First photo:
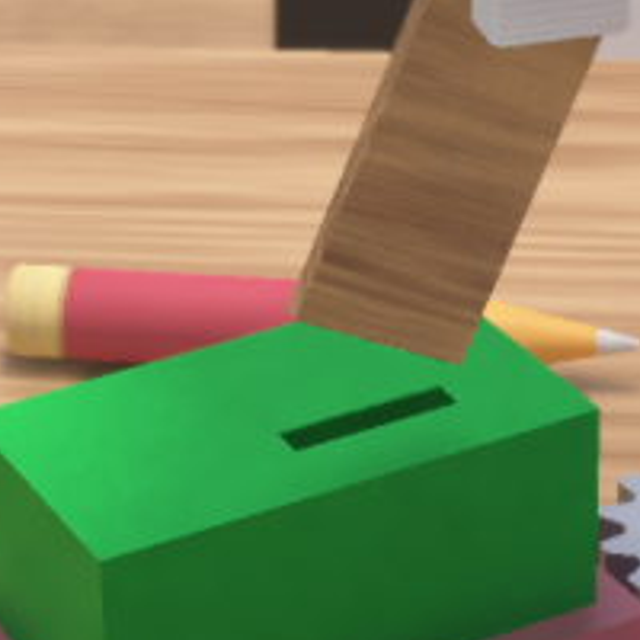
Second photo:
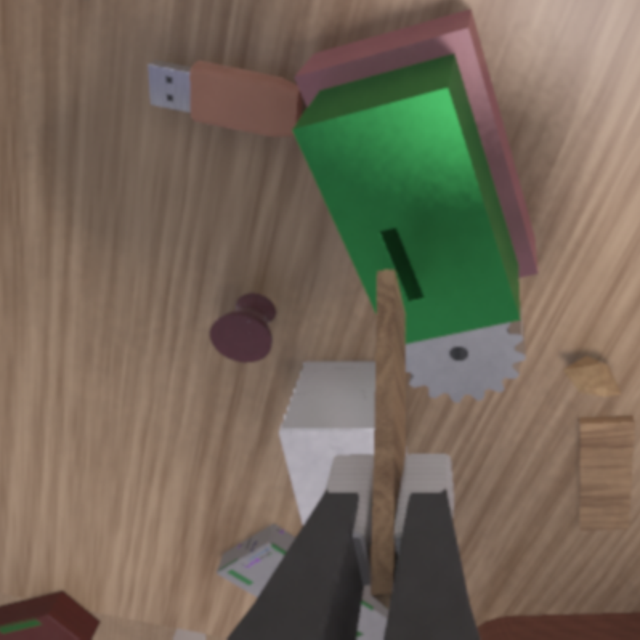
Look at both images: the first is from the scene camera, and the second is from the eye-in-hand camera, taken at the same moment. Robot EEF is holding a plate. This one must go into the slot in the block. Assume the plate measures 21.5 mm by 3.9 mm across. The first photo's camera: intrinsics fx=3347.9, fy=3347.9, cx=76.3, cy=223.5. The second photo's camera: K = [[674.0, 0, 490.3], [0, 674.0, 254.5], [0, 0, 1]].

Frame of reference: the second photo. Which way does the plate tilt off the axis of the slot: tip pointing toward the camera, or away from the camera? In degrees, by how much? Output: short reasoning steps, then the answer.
If it were straight, the plate would be seen about 36° from end-on
It's seen about 60° from end-on
Its back end leans 60 - 36 = 24° away from the camera, so its tip points toward the camera
Answer: Toward, 24°

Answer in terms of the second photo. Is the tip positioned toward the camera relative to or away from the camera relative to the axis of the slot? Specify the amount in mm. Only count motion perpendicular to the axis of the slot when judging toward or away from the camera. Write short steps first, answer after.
The second photo: tip at [392, 293], slot at [402, 266]
The first photo: tip at [373, 337], slot at [369, 417]
Let g be the gap along the axis, d the offset away from the second photo's camera, and s the offset to the right in the second photo
s ≈ -1.0 mm
In the second photo it looks 6.9 mm out along the axis: 0.56 g + 0.83 d = 6.9
In the first photo it looks 9.3 mm out along the axis: 0.86 g - 0.01 d + 0.51 s = 9.3
Solving: g = 11.4 mm, d = 0.6 mm
Answer: Away, 0.6 mm

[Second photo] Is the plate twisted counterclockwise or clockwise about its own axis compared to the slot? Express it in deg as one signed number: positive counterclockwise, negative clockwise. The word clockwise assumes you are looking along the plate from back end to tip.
-14

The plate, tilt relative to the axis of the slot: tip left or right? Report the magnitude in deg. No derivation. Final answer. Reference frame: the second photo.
Left, 11°
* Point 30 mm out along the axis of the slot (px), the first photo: [365, 191]
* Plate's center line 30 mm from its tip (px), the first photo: [472, 104]
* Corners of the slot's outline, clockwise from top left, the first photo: [278, 433], [440, 385], [459, 401], [296, 450]
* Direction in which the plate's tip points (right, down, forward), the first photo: [-0.35, 0.89, 0.29]
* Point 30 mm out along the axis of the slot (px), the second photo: [385, 342]
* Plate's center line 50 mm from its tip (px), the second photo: [390, 511]
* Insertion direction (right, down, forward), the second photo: [0.01, -0.53, 0.85]
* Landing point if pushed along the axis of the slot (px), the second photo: [398, 267]
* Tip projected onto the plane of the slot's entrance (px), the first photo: [375, 421]
